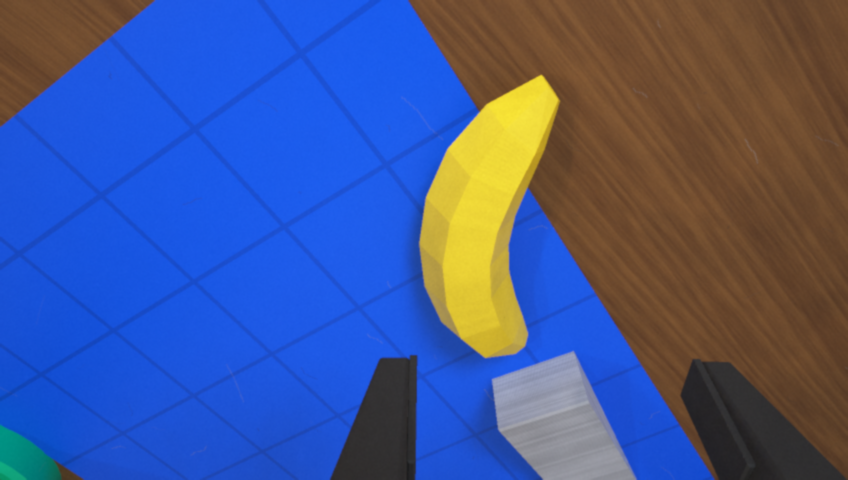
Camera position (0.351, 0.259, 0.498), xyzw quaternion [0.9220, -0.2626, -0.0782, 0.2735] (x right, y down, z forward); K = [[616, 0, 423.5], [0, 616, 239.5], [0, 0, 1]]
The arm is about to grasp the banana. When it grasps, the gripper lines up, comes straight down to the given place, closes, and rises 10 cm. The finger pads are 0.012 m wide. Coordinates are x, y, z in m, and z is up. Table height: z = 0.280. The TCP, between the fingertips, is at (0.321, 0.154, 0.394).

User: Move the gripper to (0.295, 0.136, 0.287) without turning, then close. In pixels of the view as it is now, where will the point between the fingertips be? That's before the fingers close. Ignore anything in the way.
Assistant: (464, 233)

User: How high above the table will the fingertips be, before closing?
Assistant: 0.007 m

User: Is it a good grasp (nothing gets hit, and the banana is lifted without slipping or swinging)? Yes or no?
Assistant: Yes

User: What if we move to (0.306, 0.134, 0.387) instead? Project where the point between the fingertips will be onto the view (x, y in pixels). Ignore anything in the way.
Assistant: (524, 422)

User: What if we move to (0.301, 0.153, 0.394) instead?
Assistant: (477, 407)

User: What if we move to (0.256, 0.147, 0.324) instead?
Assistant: (363, 314)

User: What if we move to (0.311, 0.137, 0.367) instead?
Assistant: (527, 355)
